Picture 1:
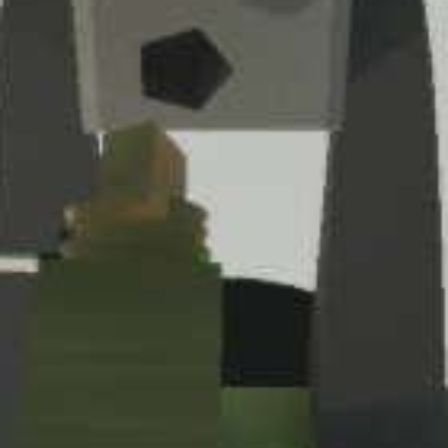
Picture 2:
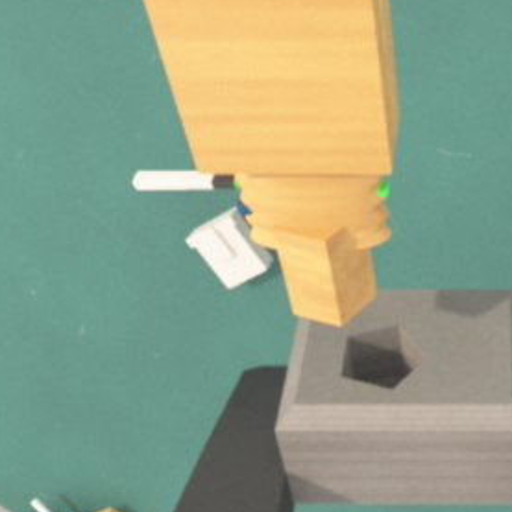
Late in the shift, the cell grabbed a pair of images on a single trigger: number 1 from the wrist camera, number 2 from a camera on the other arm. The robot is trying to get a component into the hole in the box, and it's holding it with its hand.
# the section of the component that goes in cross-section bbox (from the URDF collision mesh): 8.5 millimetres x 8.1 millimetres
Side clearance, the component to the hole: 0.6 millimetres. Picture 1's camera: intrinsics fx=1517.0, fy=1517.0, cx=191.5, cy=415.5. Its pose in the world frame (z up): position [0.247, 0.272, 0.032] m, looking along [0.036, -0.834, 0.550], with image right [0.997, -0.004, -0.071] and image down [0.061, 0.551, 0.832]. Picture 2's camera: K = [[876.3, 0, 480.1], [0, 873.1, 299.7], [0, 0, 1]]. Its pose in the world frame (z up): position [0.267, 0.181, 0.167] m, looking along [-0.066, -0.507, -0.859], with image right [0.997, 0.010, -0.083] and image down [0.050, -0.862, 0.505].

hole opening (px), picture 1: (183, 70)
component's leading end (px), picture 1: (141, 153)
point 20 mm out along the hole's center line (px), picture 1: (180, 196)
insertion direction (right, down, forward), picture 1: [0.01, -0.73, 0.68]
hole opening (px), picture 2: (381, 356)
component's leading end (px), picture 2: (333, 297)
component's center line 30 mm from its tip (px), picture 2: (280, 30)
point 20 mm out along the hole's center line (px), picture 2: (365, 216)
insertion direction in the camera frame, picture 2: [0.00, 0.72, 0.70]
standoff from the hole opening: 11 mm
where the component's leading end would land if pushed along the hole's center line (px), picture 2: (345, 368)
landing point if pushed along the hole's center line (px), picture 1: (145, 86)

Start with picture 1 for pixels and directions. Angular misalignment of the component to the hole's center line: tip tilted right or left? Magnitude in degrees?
right, 1 degree

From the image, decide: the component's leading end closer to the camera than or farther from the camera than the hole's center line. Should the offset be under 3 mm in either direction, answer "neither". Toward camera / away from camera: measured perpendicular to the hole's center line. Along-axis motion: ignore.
neither

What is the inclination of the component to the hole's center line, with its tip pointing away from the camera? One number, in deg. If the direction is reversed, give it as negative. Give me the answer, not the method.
-3

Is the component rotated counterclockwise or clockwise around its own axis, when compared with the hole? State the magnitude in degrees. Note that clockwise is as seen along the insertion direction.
clockwise, 1 degree
